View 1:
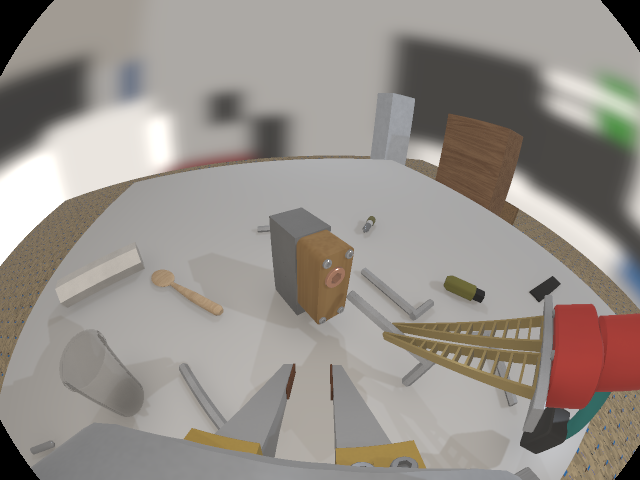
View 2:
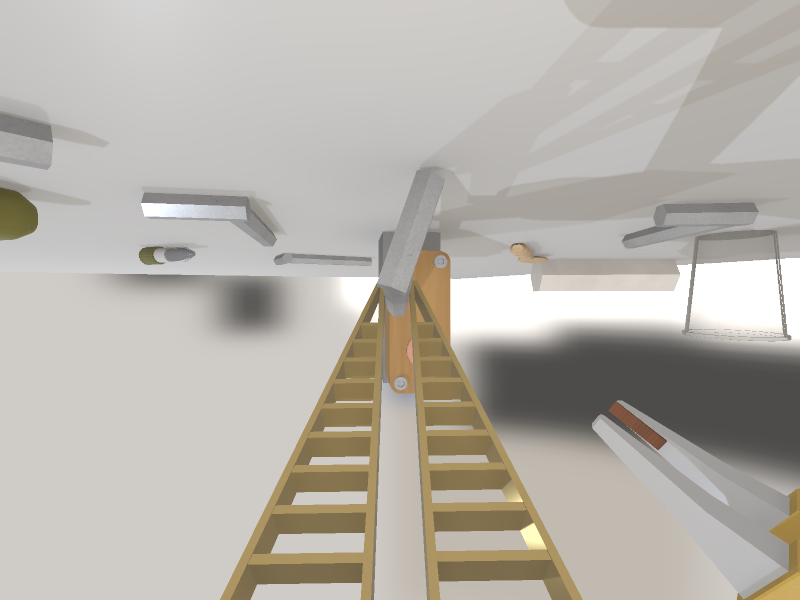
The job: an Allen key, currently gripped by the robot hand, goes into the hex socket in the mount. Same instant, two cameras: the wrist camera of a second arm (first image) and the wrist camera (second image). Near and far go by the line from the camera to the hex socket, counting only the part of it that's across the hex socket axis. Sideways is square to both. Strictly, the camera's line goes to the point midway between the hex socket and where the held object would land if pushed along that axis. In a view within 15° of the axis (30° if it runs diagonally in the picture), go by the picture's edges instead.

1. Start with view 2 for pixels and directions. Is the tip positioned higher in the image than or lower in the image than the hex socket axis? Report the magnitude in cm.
higher, 2.17 cm
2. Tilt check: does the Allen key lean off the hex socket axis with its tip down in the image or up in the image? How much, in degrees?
down, 9°
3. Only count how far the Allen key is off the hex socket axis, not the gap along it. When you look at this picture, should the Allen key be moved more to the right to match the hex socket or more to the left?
right
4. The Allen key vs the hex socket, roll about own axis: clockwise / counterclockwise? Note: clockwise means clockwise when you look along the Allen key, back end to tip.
clockwise
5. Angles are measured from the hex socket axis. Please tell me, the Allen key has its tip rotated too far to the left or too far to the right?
Too far to the right.
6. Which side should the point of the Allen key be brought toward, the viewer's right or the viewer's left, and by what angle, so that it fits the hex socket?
The viewer's left, 6°
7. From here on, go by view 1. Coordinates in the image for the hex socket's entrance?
(336, 278)
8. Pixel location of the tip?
(349, 294)
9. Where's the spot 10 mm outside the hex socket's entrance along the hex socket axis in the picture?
(345, 286)
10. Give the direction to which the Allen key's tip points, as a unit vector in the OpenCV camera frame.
[-0.68, -0.56, 0.47]
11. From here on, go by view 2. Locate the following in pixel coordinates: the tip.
(397, 308)
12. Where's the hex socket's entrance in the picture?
(424, 351)
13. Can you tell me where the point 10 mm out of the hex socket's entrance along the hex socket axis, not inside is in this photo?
(427, 354)
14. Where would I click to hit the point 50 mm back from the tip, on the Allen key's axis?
(397, 292)
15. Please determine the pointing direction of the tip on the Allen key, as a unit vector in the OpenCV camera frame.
[-0.01, 0.14, 0.99]
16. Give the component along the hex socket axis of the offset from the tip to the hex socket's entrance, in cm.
0.36 cm
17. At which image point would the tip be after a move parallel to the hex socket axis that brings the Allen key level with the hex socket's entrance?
(396, 308)
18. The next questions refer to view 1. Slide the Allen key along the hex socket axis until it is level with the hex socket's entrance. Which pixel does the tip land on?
(346, 291)
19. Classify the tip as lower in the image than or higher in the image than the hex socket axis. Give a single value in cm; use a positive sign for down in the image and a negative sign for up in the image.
0.25
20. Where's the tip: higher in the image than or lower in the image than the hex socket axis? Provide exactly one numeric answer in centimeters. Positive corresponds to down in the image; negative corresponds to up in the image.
0.25
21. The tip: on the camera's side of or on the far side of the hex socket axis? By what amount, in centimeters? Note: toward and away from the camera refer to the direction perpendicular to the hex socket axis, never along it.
far side, 2.56 cm
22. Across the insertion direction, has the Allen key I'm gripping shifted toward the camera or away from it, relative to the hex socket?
It has shifted away from the camera.
